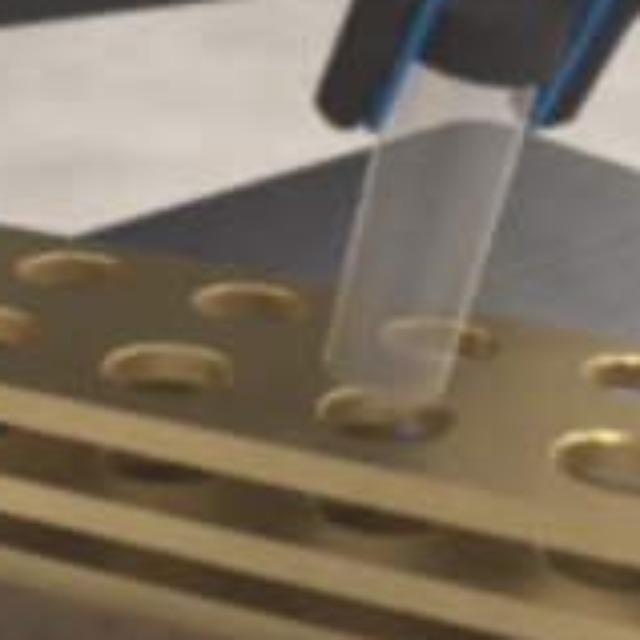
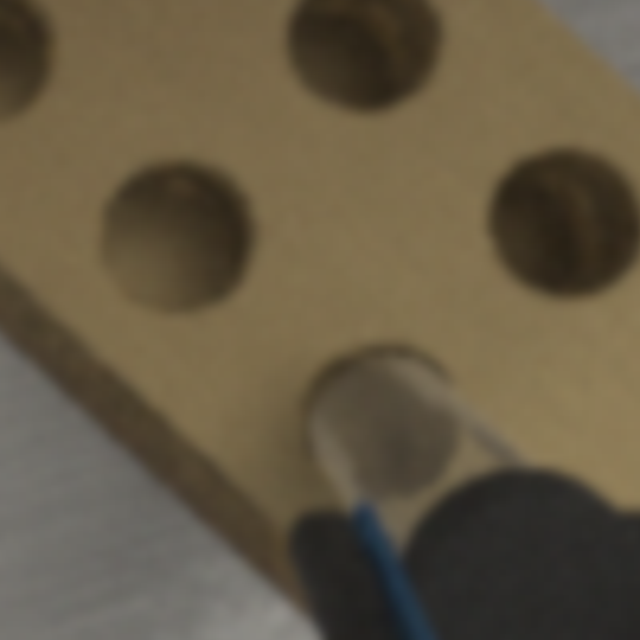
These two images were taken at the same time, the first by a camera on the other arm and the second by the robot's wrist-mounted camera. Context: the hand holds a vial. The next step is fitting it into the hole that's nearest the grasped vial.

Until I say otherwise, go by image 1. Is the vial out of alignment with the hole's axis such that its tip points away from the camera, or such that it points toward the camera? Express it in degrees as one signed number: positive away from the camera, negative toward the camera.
17
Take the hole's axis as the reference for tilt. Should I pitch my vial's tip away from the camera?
No.
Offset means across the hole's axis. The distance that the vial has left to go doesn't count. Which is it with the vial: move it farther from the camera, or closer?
Move it farther from the camera, 1.7 mm.
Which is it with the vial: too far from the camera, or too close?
Too close to the camera, 1.7 mm.
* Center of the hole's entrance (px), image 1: (385, 413)
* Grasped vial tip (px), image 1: (383, 374)
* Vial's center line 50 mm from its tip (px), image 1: (464, 78)
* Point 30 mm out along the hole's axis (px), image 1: (406, 225)
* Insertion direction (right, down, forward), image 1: [-0.09, 0.94, 0.34]
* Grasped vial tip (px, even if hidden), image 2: (383, 425)
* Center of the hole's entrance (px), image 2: (381, 420)
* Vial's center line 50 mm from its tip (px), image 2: (499, 559)
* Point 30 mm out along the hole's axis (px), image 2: (454, 404)
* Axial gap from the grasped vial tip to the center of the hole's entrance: 7.2 mm
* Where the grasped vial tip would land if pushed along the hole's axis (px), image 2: (368, 428)
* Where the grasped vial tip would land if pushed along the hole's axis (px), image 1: (378, 417)
